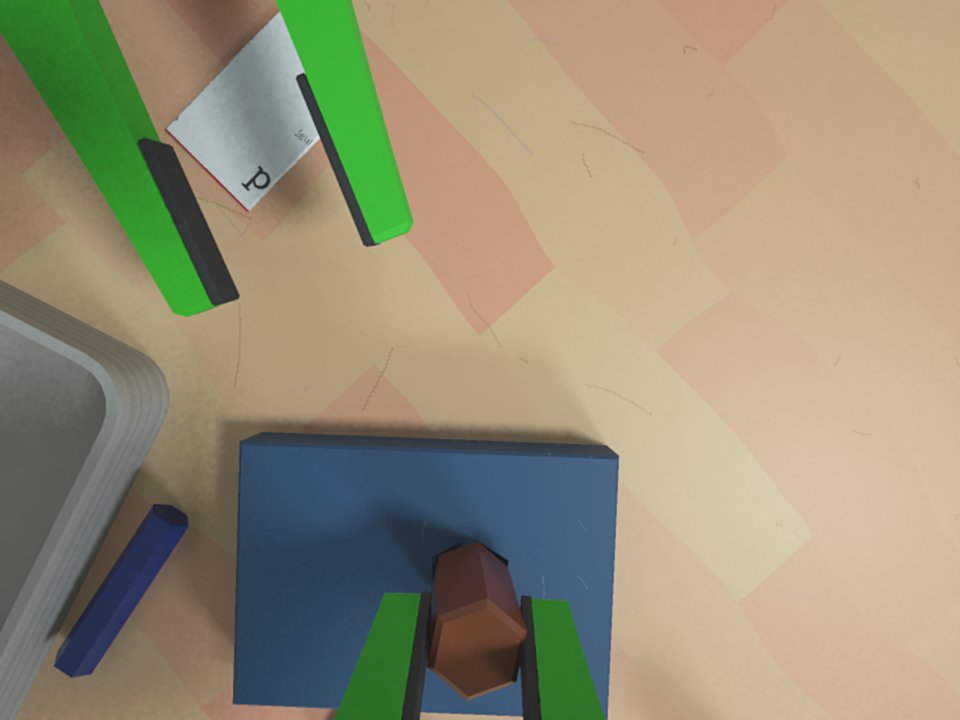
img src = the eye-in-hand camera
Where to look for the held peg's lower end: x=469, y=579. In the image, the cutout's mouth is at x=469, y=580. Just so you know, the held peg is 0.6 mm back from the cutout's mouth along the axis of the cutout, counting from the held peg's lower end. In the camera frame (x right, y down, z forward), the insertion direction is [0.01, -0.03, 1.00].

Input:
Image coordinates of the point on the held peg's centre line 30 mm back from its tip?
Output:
x=476, y=642

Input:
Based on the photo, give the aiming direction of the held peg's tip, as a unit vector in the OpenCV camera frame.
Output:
[-0.06, -0.02, 1.00]

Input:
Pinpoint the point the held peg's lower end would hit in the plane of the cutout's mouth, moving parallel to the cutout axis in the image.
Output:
x=469, y=578

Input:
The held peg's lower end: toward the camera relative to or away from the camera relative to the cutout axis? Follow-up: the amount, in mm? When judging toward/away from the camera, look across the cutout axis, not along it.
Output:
toward, 0.4 mm

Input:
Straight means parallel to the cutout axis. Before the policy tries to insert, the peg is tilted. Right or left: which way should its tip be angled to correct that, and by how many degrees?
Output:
Right, 4 degrees

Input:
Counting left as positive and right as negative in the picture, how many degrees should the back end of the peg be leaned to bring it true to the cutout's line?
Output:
4°

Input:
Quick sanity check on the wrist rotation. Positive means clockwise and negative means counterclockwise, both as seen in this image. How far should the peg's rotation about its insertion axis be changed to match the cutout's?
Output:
-9°
